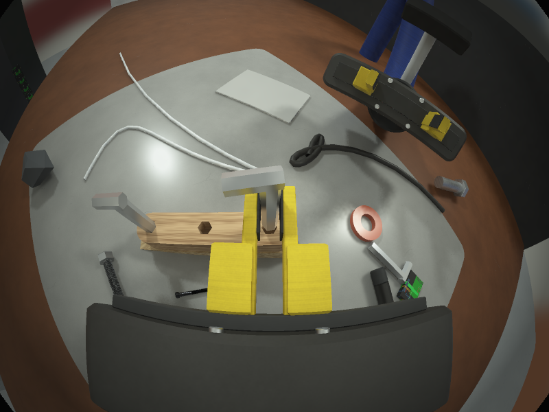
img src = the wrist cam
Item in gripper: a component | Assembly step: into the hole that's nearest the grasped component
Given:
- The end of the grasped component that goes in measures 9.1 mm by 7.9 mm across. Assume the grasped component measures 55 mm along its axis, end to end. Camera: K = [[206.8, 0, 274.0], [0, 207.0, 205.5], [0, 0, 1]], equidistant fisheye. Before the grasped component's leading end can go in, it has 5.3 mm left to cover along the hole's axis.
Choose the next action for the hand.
Roll the component 8° clockwise, as seen from its tail end. Then slide it straight in.
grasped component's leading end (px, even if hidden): x=269, y=224
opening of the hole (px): x=269, y=227
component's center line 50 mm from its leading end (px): x=270, y=179
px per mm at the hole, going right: 1.6
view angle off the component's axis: 19°
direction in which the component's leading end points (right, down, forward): [-0.03, 0.41, 0.91]
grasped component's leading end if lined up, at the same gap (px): x=269, y=224
